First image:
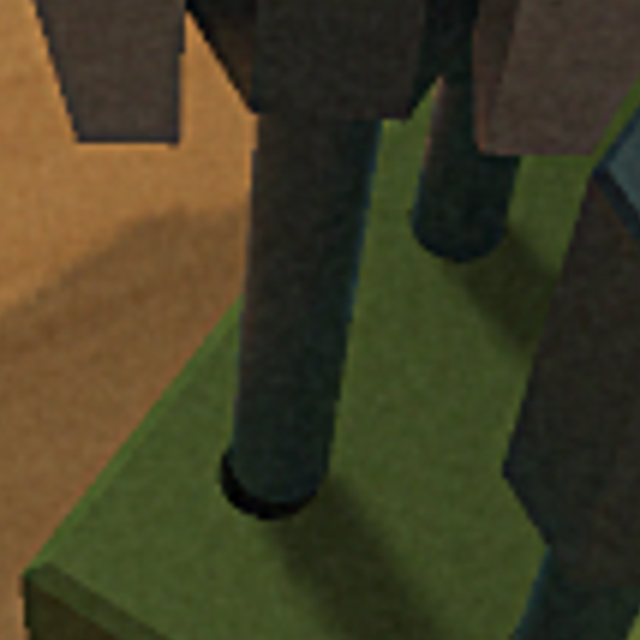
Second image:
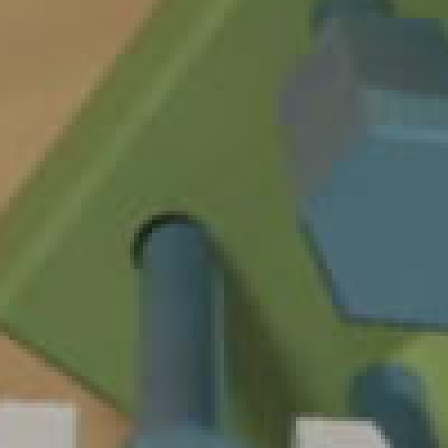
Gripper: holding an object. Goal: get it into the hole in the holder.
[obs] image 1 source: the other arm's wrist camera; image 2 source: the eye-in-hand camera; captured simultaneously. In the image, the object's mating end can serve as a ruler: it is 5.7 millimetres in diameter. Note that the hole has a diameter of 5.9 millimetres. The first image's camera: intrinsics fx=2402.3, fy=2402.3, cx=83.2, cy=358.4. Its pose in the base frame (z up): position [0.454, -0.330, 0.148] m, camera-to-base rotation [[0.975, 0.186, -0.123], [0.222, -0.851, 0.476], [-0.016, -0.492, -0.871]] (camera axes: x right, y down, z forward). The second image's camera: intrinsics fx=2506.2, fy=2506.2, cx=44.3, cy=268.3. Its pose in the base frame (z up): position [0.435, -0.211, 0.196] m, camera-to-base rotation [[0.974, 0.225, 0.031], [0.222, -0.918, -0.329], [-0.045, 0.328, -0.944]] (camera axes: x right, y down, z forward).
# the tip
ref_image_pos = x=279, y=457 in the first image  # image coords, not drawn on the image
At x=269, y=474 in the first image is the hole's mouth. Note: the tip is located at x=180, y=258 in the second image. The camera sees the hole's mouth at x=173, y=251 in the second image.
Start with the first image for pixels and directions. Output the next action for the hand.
It's lined up and straight, so slide it straight in.
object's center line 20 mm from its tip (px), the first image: x=300, y=282
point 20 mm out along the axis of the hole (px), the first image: x=289, y=295
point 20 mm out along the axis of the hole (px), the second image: x=174, y=351
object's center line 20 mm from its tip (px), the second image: x=180, y=366
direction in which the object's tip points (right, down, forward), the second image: [0.05, -0.35, 0.94]
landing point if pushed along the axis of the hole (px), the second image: x=180, y=249
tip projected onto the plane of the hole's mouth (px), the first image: x=278, y=472
